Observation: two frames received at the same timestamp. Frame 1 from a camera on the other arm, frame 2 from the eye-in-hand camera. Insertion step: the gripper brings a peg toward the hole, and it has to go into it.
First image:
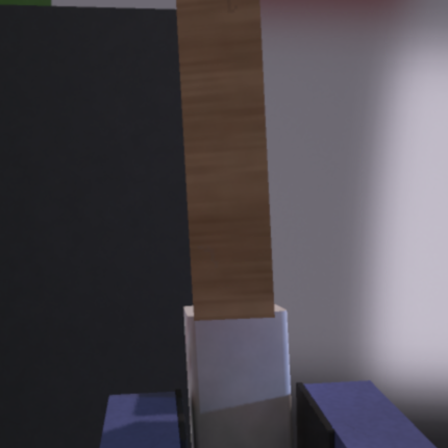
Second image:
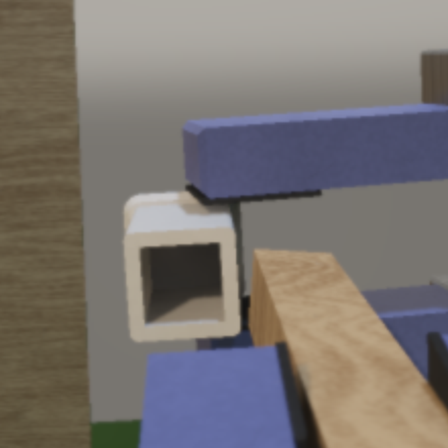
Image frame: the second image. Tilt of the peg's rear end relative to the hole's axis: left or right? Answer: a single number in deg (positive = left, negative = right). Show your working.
Leading end at [289, 289]
50 mm back along its center line: [348, 418]
If it were straight, that would be at [338, 418]
The difference has a component of 10.4 px right
At about 12.97 px/mm, that's 10.4 / 12.97 = 0.8 mm
Its rear end leans asin(0.8 / 50) = 1° that way, so its leading end points left
So: -1
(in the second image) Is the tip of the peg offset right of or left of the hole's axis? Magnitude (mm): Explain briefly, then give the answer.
Leading end at [289, 289], hole at [182, 284]
Gap along the axis ≈ 0.8 mm
Pushed straight in, it lands at [289, 287]
Its miss has a component of 107.0 px right
Scale that way ≈ 8.4 px/mm
Offset = 107.0 / 8.4 = 12.7 mm
So: 12.7 mm right
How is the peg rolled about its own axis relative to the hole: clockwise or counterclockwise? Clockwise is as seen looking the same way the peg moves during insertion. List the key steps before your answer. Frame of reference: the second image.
Across its leading end, its midline runs from [251, 287] to [328, 291]
Matched to the hole, that would run from [251, 291] to [328, 286]
So it's rolled about 7° clockwise
So: Clockwise
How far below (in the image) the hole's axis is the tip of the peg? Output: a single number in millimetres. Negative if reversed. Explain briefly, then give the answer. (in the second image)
Leading end at [289, 289], hole at [182, 284]
Gap along the axis ≈ 0.8 mm
Pushed straight in, it lands at [289, 287]
Its miss has a component of 3.5 px down in the image
Scale that way ≈ 8.26 px/mm
Offset = 3.5 / 8.26 = 0.4 mm
So: +0.4
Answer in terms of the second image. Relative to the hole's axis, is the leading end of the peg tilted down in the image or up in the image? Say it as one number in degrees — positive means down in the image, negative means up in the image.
0
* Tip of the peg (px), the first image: [234, 313]
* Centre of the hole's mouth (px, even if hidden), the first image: [231, 308]
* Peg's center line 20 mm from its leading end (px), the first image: [225, 147]
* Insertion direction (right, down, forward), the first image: [0.06, 1.00, 0.05]
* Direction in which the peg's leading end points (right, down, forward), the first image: [0.06, 1.00, 0.07]
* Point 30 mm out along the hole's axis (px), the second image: [177, 347]
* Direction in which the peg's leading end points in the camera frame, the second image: [-0.03, -0.12, 0.99]
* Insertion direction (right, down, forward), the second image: [-0.01, -0.12, 0.99]
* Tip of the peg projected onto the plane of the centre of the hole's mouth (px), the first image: [234, 319]
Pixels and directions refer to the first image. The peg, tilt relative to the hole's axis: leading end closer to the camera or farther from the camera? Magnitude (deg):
1 degree farther
